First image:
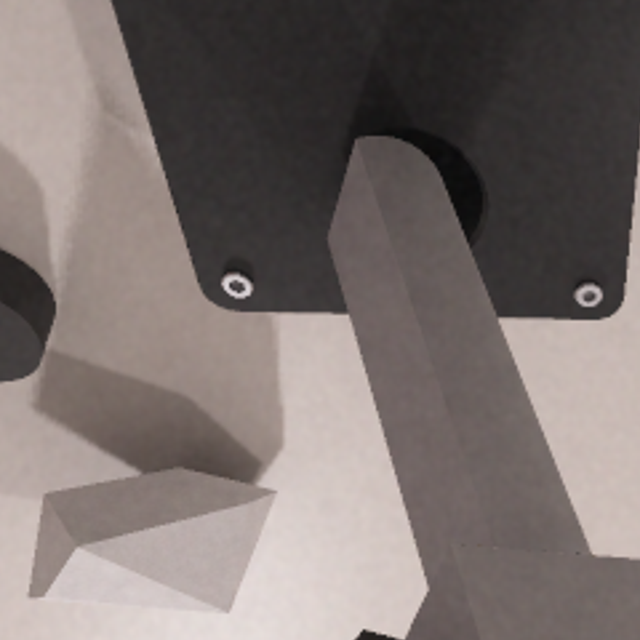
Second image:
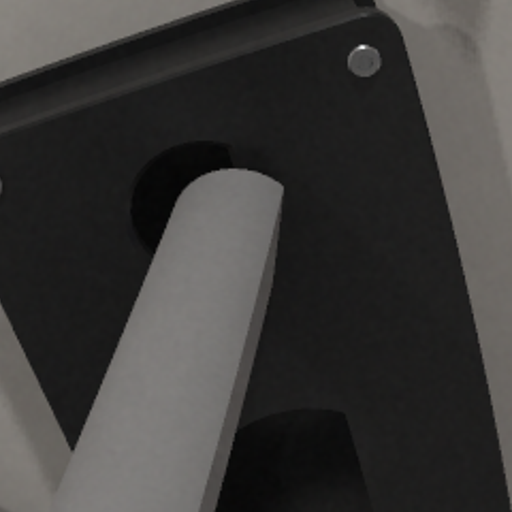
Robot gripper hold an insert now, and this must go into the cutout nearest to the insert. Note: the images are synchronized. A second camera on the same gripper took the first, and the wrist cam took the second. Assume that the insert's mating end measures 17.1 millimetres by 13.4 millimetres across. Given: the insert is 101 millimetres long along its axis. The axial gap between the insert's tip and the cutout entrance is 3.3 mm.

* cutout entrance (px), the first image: (412, 201)
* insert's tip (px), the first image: (378, 201)
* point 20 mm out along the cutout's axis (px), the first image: (409, 299)
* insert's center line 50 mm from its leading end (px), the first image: (474, 479)
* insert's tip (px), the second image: (239, 230)
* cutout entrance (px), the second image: (203, 214)
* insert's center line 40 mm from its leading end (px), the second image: (173, 444)
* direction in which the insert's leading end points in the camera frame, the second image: [0.31, -0.57, 0.76]
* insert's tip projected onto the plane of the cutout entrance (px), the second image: (237, 218)
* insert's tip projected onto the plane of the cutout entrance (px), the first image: (379, 186)
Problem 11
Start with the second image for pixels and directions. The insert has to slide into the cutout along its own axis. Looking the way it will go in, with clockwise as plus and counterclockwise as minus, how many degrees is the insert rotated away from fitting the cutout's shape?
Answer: +23°
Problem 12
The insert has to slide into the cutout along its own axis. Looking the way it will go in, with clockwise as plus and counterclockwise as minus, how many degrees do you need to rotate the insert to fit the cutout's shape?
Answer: -23°
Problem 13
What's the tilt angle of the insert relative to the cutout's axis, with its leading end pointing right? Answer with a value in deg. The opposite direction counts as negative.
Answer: 13
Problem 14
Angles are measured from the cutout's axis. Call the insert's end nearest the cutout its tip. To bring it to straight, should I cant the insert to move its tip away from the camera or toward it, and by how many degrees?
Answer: Tip away from the camera, 3°
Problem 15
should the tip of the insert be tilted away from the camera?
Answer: yes
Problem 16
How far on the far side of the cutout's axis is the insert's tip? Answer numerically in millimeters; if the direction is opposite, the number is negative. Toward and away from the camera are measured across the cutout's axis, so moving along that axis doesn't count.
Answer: 1.1
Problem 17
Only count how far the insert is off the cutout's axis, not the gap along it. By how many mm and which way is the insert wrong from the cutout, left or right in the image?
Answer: 4.2 mm right
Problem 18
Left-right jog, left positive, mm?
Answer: 4.2 mm
